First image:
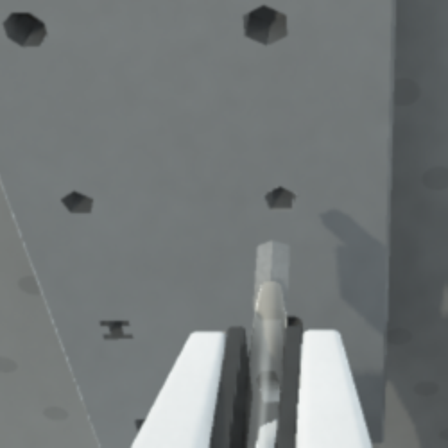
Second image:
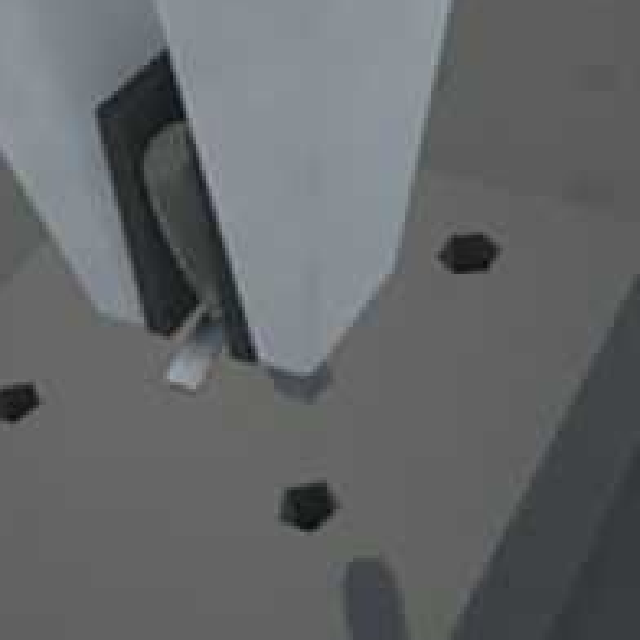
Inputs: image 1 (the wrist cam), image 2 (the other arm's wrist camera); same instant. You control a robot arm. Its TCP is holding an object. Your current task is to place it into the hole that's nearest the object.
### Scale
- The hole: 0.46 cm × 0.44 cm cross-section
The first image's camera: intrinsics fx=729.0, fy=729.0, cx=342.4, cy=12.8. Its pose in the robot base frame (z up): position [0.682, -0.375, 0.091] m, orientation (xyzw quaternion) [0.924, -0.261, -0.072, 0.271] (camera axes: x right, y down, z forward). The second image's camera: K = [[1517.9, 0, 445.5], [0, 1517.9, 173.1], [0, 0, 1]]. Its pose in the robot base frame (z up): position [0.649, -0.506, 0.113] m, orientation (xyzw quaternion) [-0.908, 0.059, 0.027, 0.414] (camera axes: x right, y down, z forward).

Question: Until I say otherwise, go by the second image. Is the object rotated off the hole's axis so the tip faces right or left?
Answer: right
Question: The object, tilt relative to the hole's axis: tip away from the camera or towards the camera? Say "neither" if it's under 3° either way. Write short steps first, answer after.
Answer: If it were straight, the object would be seen about 42° from end-on
It's seen about 32° from end-on
Its back end leans 42 - 32 = 10° towards the camera, so its tip points away from the camera
=> away
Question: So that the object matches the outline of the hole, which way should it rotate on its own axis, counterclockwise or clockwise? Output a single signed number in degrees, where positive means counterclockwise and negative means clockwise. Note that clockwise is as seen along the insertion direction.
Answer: 0
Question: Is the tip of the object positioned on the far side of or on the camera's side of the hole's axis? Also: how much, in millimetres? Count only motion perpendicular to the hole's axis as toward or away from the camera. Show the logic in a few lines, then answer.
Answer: The second image: tip at (307, 380), hole at (307, 506)
The first image: tip at (274, 247), hole at (280, 199)
Let g be the gap along the axis, d the offset away from the second image's camera, and s the offset to the right in the second image
s ≈ 2.2 mm
In the second image it looks 8.6 mm out along the axis: 0.61 g + 0.79 d - 0.01 s = 8.6
In the first image it looks 5.8 mm out along the axis: 0.73 g - 0.46 d - 0.5 s = 5.8
Solving: g = 11.0 mm, d = 2.4 mm
=> 2.4 mm to the far side
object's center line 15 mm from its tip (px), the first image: (267, 377)
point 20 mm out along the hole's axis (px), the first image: (269, 330)
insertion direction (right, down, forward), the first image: [-0.01, -0.54, 0.84]
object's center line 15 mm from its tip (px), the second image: (243, 273)
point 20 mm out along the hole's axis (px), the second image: (260, 325)
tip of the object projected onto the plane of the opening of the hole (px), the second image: (329, 473)
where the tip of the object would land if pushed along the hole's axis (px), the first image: (279, 182)
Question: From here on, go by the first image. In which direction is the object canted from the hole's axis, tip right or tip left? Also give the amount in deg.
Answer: 2° left
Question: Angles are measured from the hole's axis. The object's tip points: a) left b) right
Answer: a
